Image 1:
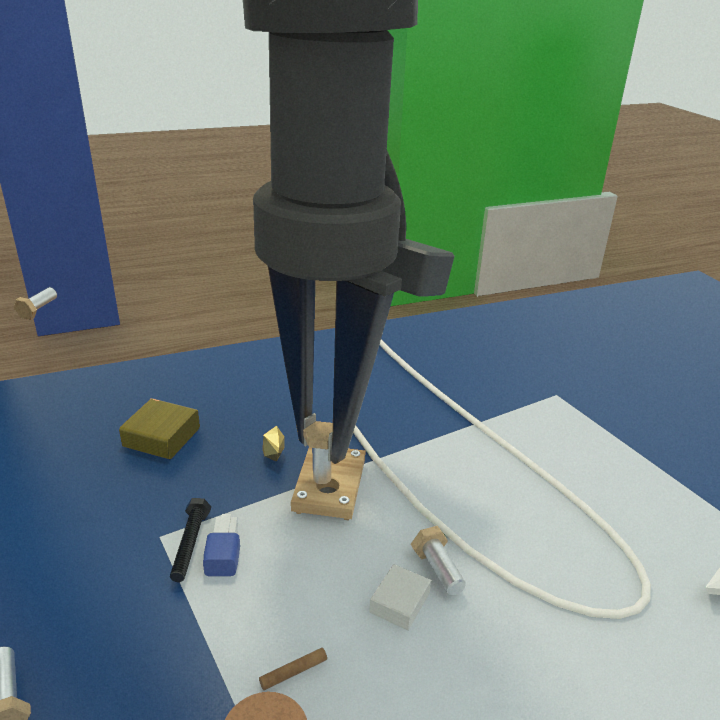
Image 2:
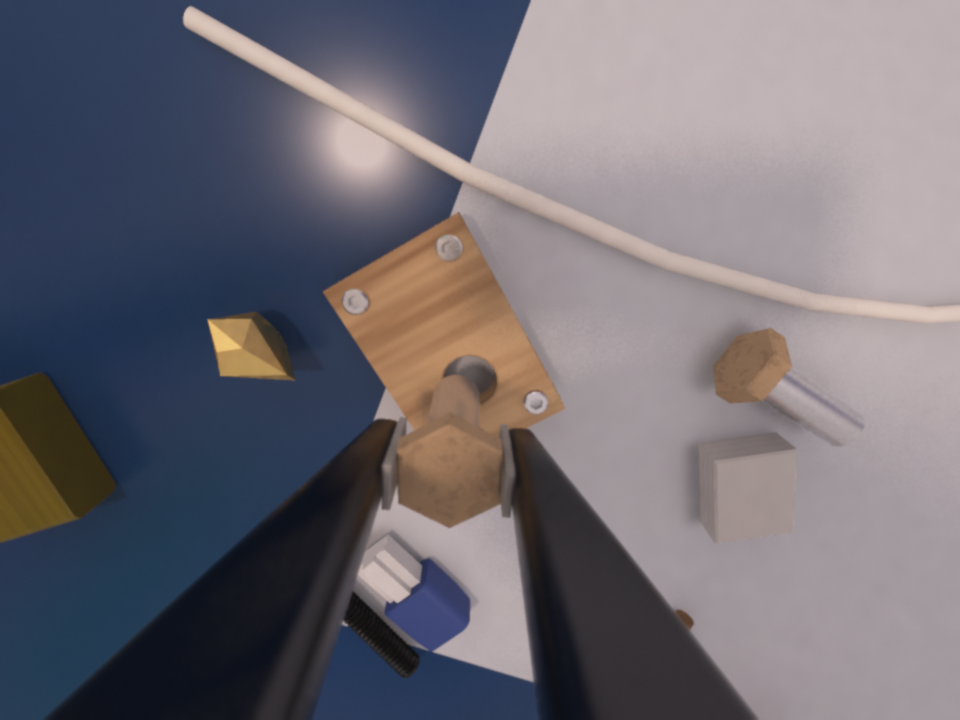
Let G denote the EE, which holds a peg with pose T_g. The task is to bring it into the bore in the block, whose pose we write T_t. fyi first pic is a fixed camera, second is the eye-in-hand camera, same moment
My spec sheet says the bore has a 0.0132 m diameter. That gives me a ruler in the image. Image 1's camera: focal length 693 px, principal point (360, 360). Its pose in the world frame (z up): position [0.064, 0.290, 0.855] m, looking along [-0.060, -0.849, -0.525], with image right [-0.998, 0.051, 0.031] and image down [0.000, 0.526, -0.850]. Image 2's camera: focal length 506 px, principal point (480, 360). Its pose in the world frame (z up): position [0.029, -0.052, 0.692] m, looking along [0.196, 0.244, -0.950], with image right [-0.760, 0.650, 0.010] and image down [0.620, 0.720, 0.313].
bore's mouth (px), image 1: (328, 485)
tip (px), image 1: (322, 478)
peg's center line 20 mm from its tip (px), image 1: (321, 452)
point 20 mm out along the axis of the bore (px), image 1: (328, 458)
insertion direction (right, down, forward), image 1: [-0.03, 0.85, 0.53]
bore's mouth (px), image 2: (469, 382)
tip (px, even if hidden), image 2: (456, 394)
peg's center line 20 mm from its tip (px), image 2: (453, 435)
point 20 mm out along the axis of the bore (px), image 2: (469, 417)
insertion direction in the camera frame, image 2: [-0.01, -0.31, 0.95]
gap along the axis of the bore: 4 mm
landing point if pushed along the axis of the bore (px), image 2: (457, 388)
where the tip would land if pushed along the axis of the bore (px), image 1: (322, 484)
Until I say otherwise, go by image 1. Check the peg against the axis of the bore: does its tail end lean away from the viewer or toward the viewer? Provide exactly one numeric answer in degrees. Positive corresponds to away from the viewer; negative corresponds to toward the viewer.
-1
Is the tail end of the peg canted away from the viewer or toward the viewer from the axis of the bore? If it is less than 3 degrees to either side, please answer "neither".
neither
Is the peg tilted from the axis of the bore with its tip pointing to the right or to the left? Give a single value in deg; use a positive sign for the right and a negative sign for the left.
+1
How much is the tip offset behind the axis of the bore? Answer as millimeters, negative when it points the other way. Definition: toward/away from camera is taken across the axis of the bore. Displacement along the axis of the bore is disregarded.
+1
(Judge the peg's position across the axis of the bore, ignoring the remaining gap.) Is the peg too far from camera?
Yes
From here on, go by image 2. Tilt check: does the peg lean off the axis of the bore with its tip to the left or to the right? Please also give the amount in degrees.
0 degrees
